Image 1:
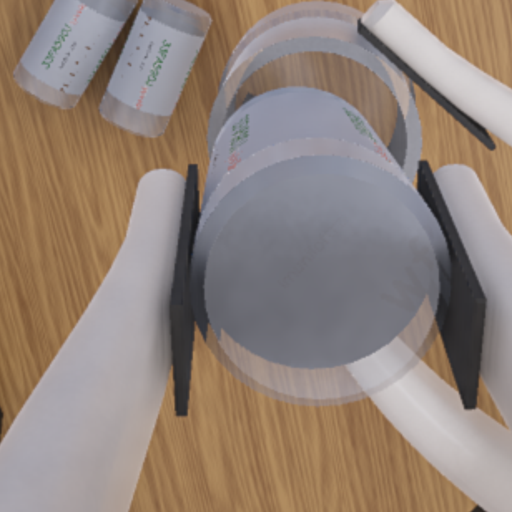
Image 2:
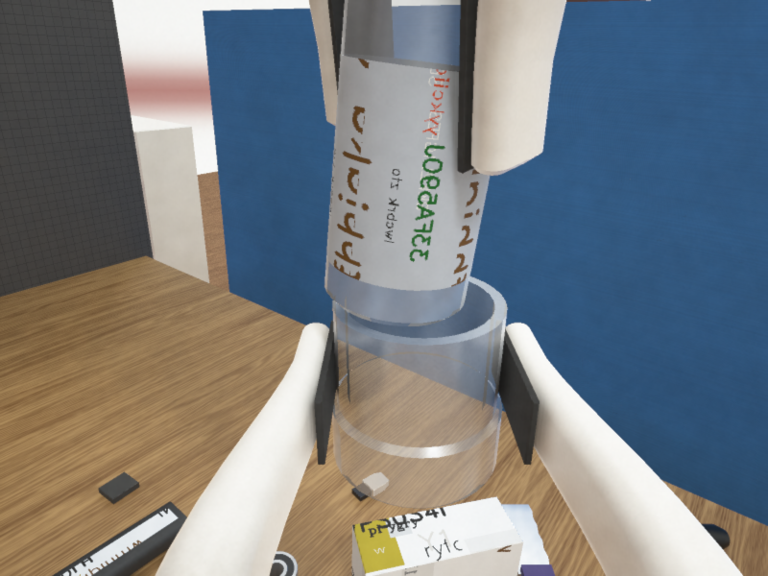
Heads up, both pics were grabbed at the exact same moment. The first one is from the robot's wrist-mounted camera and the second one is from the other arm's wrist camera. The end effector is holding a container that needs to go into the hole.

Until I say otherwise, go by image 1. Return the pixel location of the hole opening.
(313, 142)
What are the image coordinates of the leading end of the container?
(296, 169)
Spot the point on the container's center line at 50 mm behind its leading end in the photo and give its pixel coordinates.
(313, 250)
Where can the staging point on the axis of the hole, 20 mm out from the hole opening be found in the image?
(312, 172)
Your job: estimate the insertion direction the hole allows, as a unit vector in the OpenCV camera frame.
[0.06, -0.21, 0.98]
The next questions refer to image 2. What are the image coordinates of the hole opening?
(419, 300)
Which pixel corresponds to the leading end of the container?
(394, 295)
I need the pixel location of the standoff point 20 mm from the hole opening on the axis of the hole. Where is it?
(421, 223)
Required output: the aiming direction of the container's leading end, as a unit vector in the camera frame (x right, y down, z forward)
[-0.11, 0.90, 0.43]
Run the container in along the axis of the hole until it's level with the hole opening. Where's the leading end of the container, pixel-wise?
(393, 302)
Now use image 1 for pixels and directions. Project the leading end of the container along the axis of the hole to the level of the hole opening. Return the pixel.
(296, 167)
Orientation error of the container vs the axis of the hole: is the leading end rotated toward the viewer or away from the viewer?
away
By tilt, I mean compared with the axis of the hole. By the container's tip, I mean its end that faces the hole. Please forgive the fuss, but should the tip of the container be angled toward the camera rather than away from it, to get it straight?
Yes
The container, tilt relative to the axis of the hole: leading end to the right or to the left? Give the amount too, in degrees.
left, 5 deg
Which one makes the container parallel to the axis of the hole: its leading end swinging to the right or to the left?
right
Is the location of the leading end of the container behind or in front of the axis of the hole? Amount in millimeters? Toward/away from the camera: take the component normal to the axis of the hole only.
behind, 6 mm
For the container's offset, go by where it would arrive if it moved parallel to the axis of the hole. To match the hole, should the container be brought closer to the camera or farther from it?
Closer
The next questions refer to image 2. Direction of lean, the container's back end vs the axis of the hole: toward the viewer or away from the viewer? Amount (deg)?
toward, 1 deg
